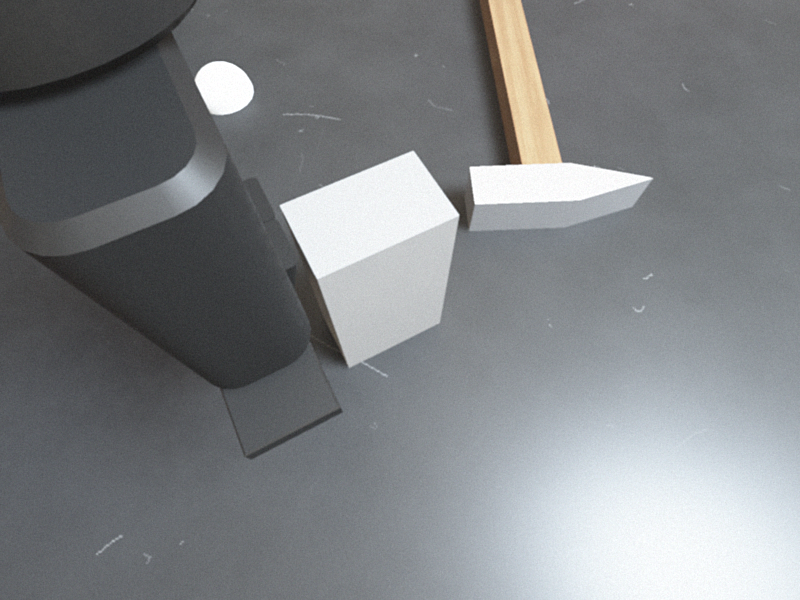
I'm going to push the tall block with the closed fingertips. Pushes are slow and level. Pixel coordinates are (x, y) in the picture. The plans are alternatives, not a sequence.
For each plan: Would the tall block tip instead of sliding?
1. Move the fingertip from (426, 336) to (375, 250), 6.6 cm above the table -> Yes
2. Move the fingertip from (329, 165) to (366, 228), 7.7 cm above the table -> Yes
